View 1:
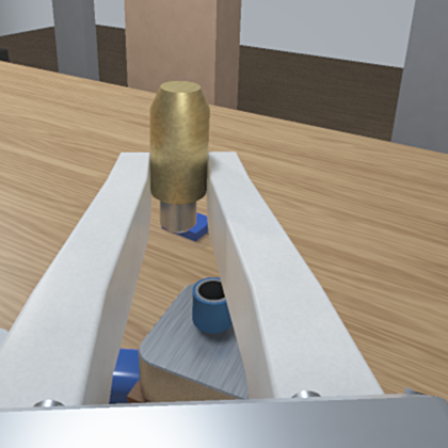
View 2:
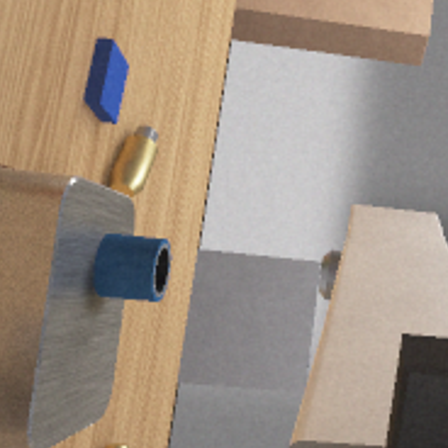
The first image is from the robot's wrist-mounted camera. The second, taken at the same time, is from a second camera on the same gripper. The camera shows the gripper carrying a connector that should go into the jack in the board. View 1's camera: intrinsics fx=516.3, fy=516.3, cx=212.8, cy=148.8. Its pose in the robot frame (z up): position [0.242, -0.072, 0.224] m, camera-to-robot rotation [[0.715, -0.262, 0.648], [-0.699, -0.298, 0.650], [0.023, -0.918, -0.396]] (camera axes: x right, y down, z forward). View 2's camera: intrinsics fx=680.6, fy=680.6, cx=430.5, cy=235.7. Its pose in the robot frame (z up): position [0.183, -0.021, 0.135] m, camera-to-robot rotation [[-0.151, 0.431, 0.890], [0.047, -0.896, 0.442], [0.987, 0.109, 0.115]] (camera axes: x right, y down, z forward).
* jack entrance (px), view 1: [213, 290]
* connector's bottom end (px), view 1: [177, 225]
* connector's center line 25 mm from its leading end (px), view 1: [179, 160]
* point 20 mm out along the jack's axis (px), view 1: [214, 250]
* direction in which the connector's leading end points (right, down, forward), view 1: [-0.04, 0.91, 0.41]
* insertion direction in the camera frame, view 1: [-0.02, 0.92, 0.40]
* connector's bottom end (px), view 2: [320, 273]
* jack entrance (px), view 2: [162, 270]
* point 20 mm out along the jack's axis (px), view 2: [235, 277]
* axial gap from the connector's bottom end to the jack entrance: 44.6 mm
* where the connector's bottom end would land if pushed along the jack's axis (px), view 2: [135, 254]
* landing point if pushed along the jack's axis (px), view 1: [178, 326]
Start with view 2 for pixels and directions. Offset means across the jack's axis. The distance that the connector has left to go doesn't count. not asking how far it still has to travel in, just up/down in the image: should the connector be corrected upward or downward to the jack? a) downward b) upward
a
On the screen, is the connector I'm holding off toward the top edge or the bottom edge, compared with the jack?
top
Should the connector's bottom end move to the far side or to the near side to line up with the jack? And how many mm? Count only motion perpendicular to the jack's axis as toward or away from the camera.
far side, 25.3 mm
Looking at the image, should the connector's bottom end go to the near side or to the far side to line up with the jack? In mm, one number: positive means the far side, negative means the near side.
25.3
